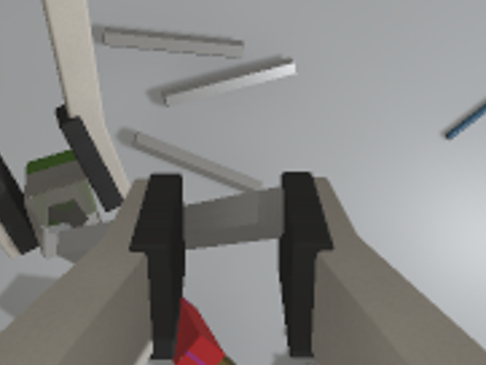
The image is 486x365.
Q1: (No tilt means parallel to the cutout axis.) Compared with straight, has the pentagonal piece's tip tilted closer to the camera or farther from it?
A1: Farther from the camera.

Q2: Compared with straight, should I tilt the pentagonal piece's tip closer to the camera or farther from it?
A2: Closer to the camera.

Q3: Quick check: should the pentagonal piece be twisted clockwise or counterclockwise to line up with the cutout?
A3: counterclockwise

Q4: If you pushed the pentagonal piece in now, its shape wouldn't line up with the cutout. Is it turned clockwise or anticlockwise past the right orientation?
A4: It's turned clockwise past it.

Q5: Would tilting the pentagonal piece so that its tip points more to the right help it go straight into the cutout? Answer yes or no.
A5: yes

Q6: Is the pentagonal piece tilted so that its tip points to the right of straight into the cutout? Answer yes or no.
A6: no

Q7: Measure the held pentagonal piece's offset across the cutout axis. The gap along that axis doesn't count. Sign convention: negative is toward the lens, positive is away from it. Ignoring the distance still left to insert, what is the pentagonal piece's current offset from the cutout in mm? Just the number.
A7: 4.0

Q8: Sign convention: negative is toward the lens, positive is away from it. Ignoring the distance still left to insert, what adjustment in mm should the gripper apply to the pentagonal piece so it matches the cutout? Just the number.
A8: -4.0

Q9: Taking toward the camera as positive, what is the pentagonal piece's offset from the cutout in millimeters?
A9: -4.0 mm
